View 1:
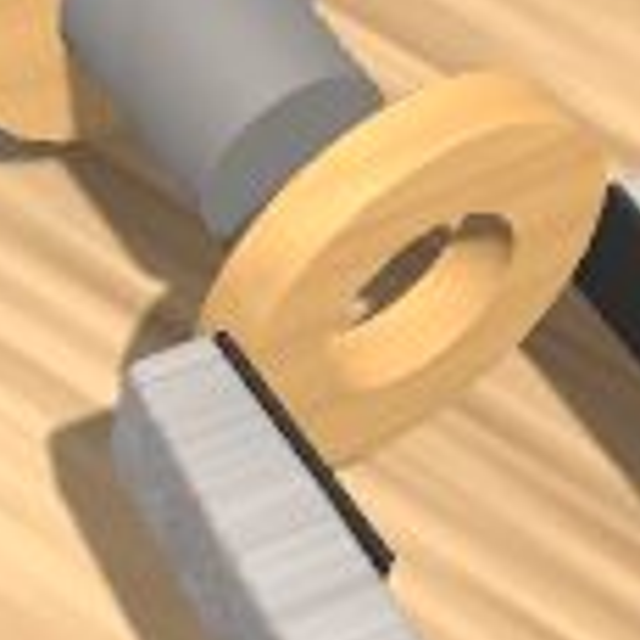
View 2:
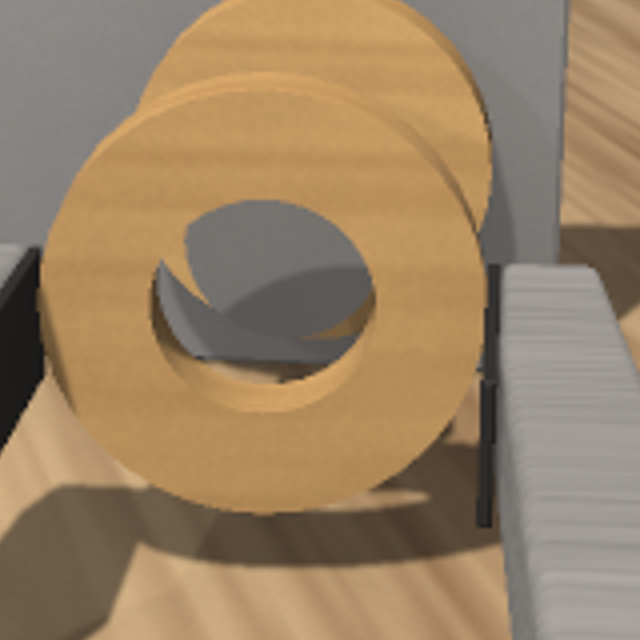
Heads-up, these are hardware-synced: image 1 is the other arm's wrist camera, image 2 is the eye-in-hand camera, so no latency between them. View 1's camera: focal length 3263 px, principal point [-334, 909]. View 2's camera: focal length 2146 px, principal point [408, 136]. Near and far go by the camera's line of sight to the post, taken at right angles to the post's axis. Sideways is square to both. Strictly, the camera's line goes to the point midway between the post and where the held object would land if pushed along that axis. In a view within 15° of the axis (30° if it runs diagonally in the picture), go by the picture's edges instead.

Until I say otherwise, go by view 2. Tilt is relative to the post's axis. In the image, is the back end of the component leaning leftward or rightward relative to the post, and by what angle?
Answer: Rightward, 3°
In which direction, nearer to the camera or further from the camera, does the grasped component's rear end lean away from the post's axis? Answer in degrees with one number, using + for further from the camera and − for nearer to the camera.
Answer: -2
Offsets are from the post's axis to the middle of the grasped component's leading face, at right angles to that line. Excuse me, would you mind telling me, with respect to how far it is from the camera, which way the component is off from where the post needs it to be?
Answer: Too near the camera
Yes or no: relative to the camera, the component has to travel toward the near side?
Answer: No
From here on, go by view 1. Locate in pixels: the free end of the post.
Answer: [293, 160]
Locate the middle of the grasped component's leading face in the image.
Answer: [374, 252]
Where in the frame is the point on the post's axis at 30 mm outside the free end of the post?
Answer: [484, 401]
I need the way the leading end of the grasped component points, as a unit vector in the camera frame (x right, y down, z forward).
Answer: [-0.50, -0.74, 0.45]
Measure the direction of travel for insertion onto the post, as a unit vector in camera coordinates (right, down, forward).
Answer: [-0.44, -0.77, 0.46]
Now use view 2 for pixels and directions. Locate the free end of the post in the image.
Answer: [283, 245]
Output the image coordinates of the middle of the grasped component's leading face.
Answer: [267, 282]
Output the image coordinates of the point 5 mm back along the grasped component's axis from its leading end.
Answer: [264, 301]
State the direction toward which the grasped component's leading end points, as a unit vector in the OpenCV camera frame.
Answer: [-0.01, -0.26, 0.96]
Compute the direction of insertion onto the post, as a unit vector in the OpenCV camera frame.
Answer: [0.05, -0.28, 0.96]
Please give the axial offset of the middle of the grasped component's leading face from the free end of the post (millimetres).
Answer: 12.8
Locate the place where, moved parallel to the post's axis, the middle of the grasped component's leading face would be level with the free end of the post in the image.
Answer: [283, 235]
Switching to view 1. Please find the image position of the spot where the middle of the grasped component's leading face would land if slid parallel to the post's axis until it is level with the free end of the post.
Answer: [295, 152]
